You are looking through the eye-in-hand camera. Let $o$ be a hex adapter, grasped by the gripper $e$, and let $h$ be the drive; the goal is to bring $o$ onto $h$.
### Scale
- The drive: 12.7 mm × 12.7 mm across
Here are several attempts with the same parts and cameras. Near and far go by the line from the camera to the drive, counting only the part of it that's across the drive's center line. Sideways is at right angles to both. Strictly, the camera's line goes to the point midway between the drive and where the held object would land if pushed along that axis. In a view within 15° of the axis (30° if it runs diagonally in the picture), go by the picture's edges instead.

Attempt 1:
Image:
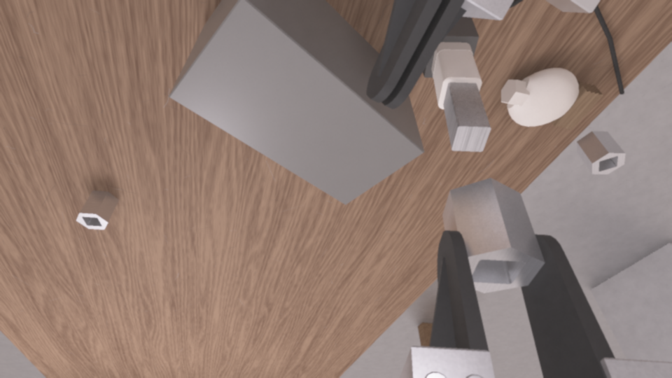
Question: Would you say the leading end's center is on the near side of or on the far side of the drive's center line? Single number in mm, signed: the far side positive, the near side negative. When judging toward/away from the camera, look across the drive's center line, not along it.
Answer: +2
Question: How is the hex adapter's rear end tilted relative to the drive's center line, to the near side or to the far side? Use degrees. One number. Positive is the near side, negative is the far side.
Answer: 0
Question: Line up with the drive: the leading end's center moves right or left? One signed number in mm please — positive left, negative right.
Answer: -2
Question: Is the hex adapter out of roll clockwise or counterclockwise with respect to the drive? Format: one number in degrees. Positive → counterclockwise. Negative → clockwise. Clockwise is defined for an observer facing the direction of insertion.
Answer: 0
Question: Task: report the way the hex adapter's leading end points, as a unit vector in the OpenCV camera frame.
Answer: [0.07, -0.73, 0.68]

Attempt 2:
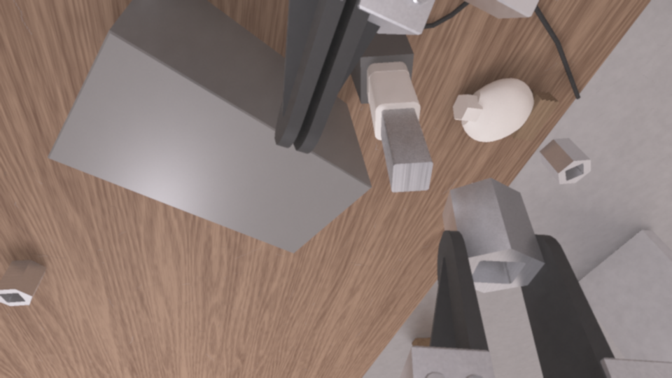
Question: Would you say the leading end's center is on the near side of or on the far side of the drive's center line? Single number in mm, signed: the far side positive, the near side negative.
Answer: +20
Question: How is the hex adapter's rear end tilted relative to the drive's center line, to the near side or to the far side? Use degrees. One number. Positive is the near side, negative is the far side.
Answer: -1
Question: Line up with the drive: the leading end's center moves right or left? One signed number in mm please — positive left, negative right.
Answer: +18
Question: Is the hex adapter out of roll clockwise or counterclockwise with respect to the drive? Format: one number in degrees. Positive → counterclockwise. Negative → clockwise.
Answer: -2
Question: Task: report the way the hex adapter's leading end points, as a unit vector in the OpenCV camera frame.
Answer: [0.07, -0.75, 0.66]

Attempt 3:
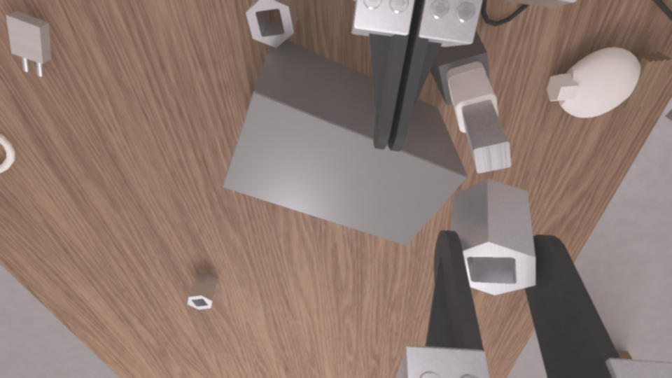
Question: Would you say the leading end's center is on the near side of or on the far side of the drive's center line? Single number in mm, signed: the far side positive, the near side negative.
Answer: +1
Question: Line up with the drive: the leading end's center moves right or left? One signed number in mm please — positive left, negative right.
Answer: -6
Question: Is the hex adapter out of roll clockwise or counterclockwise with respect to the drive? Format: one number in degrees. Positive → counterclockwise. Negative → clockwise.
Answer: -1
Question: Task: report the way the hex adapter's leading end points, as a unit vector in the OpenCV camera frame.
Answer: [0.27, -0.68, 0.68]

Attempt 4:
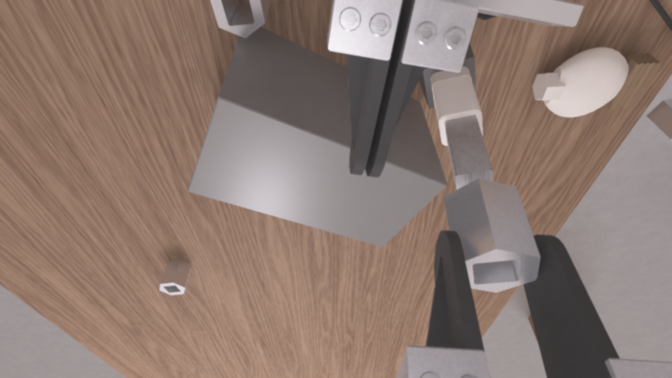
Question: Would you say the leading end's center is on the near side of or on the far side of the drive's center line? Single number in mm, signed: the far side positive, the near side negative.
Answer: 0
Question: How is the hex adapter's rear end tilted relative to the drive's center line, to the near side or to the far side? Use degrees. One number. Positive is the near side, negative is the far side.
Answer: 0
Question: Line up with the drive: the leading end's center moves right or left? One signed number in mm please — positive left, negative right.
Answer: 0
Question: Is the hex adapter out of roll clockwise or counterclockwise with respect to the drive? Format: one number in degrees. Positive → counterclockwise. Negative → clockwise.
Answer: 0
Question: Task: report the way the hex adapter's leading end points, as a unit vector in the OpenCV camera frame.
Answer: [0.07, -0.75, 0.66]

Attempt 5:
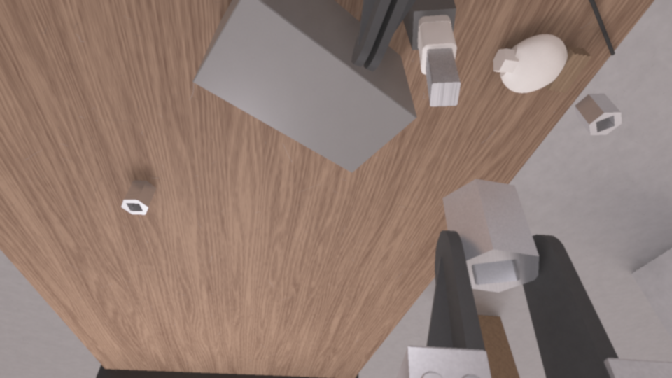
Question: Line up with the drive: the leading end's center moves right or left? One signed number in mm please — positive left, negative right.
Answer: +5
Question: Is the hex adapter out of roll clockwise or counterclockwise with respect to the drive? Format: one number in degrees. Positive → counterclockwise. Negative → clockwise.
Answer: +15
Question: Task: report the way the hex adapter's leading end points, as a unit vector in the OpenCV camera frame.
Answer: [0.07, -0.75, 0.66]

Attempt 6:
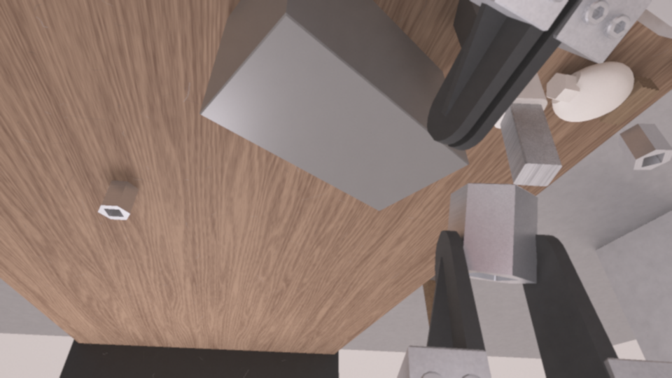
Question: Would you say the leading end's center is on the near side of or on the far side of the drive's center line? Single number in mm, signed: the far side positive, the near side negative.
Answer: -15
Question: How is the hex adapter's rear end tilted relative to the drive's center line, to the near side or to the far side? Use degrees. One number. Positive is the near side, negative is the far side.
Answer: -15
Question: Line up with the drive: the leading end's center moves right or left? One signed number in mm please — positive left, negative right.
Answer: -15
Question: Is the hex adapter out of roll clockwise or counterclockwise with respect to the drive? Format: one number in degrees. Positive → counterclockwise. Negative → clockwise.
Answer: -11
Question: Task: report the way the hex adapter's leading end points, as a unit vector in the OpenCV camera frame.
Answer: [0.17, -0.95, 0.28]

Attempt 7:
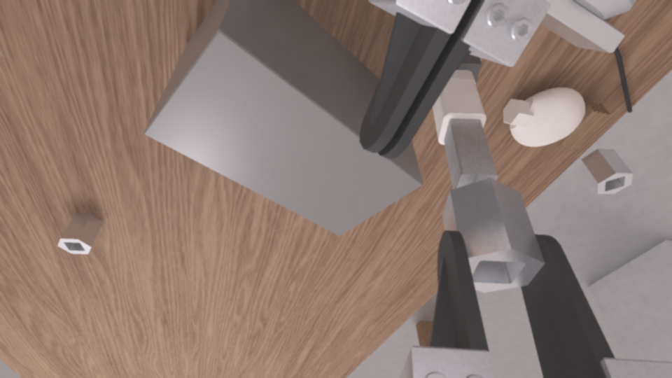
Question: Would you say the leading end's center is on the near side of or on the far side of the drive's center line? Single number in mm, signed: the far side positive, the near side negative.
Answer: 0
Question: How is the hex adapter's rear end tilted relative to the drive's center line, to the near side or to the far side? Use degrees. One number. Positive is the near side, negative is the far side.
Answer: 0
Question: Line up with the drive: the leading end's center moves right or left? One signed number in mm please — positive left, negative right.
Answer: 0
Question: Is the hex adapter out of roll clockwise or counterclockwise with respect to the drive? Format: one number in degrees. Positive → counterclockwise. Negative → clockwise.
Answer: 0
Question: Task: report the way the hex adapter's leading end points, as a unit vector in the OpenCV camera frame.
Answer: [0.07, -0.75, 0.66]

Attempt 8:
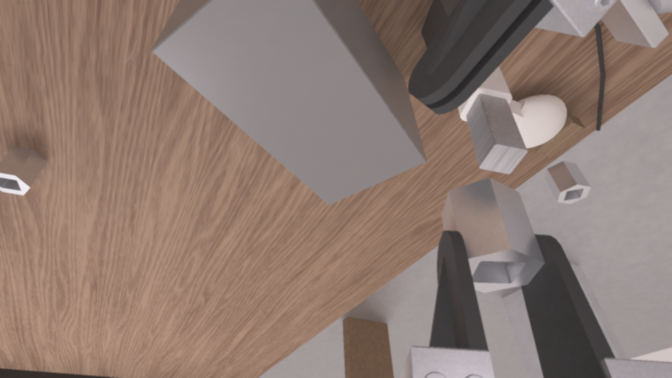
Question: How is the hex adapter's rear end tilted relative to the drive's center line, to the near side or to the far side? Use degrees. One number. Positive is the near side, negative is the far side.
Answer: -1
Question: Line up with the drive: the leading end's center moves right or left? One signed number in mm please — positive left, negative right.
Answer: -12
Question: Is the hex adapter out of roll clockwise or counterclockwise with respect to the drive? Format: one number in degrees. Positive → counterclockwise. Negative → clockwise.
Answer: +12
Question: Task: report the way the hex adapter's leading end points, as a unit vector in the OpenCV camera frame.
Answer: [0.05, -0.75, 0.66]
